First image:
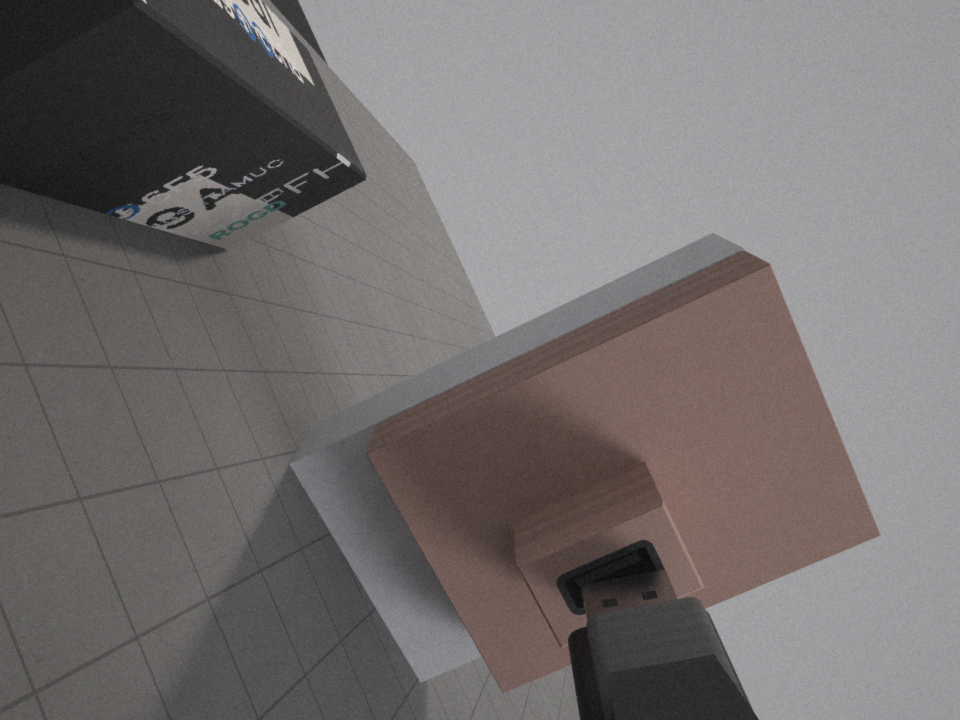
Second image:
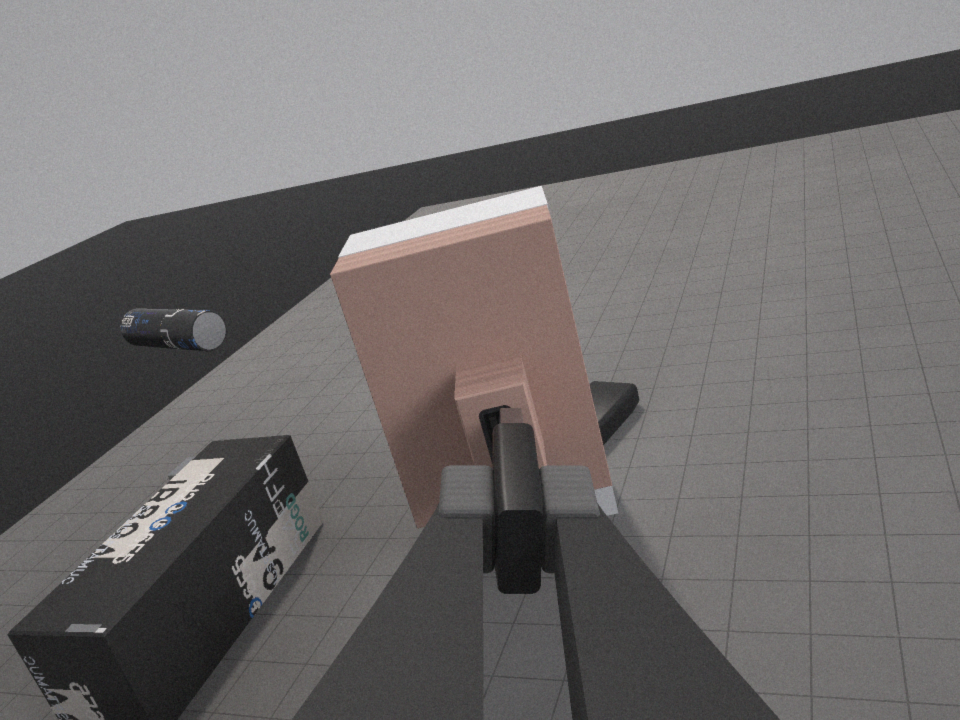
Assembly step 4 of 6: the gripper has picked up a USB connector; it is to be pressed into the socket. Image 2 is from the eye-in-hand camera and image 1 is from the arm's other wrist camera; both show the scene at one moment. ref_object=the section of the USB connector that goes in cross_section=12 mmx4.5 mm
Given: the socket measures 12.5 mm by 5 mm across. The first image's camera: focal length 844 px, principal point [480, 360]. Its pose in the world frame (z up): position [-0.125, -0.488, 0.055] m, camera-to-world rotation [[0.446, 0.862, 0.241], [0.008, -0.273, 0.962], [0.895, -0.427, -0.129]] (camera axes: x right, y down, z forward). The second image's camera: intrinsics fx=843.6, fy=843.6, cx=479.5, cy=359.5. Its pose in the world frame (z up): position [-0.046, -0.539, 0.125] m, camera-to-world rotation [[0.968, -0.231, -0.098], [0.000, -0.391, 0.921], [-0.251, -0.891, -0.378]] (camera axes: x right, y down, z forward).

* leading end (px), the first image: [625, 590]
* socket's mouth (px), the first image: [610, 578]
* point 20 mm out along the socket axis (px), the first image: [635, 667]
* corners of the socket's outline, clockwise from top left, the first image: [562, 581], [645, 545], [659, 574], [577, 609]
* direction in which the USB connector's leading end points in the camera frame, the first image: [0.00, -0.28, 0.96]
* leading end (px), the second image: [510, 433]
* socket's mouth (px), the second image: [502, 437]
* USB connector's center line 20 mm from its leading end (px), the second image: [514, 484]
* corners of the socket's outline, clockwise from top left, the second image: [483, 414], [506, 409], [520, 460], [497, 465]
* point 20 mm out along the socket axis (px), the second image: [504, 488]
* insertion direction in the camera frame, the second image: [0.00, -0.39, 0.92]
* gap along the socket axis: 1.2 mm
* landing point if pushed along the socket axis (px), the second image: [510, 431]
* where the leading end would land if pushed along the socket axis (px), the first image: [624, 586]
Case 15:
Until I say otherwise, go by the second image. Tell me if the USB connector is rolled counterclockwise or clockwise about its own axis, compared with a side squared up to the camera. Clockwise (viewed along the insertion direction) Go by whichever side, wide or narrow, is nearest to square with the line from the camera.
clockwise
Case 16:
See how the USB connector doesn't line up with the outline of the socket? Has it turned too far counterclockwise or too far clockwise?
clockwise
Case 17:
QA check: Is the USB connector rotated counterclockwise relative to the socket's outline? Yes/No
No
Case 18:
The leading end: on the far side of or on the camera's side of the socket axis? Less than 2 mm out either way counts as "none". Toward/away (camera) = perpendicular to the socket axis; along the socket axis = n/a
none
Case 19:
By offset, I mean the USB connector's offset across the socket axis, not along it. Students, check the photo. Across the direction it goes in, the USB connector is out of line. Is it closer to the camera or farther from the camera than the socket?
Closer
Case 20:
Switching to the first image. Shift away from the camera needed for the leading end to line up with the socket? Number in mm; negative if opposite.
-1.7
